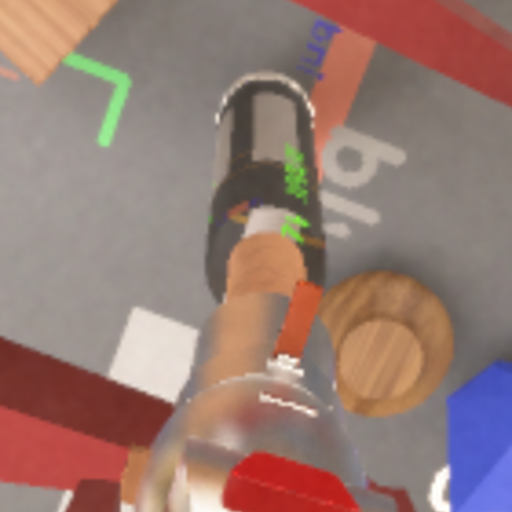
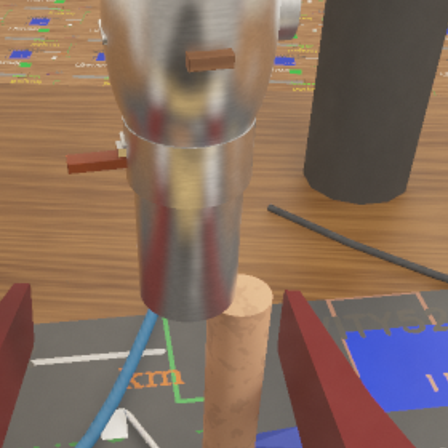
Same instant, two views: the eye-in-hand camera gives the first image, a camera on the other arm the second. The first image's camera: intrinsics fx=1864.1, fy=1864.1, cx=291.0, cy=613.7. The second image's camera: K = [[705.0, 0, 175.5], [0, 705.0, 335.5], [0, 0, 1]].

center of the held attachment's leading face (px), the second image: (187,289)
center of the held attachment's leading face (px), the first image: (264,359)
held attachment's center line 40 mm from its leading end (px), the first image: (254,488)
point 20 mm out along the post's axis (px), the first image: (267,494)

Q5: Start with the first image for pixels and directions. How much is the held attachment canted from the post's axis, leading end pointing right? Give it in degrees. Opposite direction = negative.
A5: 1

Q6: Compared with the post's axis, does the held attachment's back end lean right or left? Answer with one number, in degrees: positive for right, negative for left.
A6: -1
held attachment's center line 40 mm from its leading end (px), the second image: (189,63)
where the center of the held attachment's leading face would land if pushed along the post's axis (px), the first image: (264,342)
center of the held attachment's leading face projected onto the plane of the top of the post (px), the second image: (187,315)
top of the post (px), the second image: (240,294)
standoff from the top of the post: 6.0 mm
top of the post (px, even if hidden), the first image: (267,429)
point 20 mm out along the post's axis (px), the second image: (247,202)

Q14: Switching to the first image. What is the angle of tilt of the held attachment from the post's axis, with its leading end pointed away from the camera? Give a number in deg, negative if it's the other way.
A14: 1

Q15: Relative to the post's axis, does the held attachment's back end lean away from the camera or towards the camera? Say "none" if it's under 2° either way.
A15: none
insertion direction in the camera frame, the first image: [-0.01, -0.45, 0.89]

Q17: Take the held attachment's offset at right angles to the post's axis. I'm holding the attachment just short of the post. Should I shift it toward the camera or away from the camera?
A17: I should shift it away from the camera.

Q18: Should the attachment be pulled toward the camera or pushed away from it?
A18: pushed
